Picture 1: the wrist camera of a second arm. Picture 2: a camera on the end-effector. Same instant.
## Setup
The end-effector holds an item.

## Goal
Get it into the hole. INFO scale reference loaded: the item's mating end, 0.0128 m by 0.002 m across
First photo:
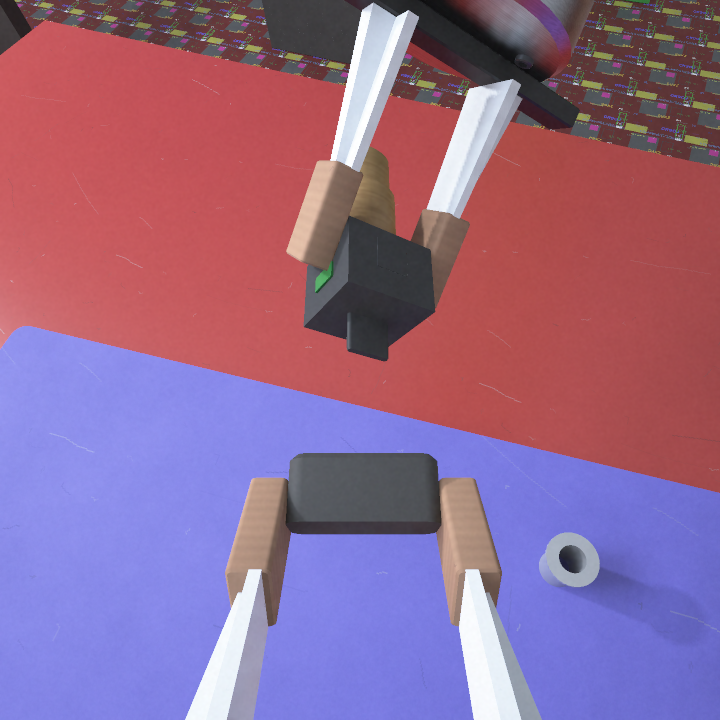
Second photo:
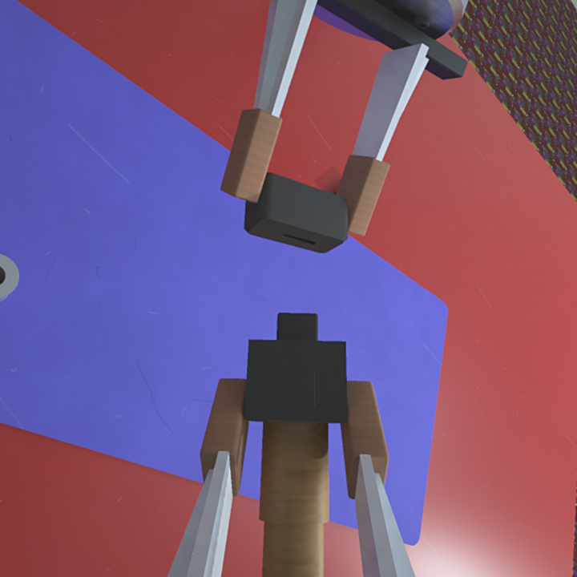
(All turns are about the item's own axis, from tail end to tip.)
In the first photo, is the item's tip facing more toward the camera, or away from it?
toward
